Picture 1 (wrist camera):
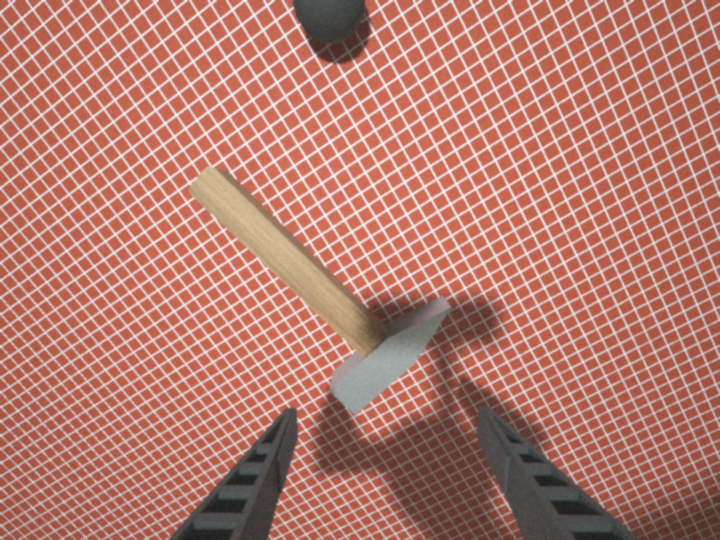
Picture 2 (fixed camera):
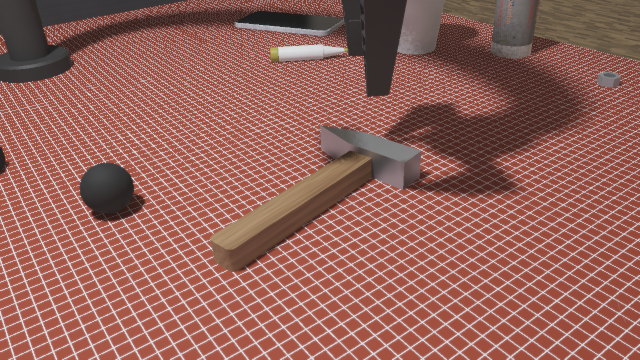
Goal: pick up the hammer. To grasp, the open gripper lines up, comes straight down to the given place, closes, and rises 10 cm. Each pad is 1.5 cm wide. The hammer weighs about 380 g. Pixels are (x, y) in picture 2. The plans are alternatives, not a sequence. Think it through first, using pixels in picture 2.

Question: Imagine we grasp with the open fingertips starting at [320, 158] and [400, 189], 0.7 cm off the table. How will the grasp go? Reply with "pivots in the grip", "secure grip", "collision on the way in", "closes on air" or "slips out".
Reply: Way in: clear.
The fingers overlap it by 1.1 cm from their tips.
Width at the pads: 2.2 cm
Once gripped, the pads press on it head-on.
Weight: about 380 g
Center of mass: [366, 160], 1.4 cm horizontally from the middle of where it's gripped
The pads can hold that.
Answer: secure grip

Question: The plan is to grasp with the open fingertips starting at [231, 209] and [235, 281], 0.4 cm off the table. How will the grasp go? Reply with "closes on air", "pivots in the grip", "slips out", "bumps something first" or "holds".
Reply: Way in: clear.
The fingers overlap it by 1.4 cm from their tips.
Width at the pads: 3.5 cm
Once gripped, the pads press on it about 10° from head-on.
Weight: about 380 g
Center of mass: [366, 160], 14.0 cm horizontally from the middle of where it's gripped
That's more twist than the pads can resist.
Answer: pivots in the grip

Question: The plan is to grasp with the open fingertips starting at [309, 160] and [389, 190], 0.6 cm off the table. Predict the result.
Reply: Way in: clear.
The fingers overlap it by 1.3 cm from their tips.
Width at the pads: 2.2 cm
Once gripped, the pads press on it head-on.
Weight: about 380 g
Center of mass: [366, 160], 2.0 cm horizontally from the middle of where it's gripped
The pads can hold that.
Answer: It's held firmly, and lifts cleanly.
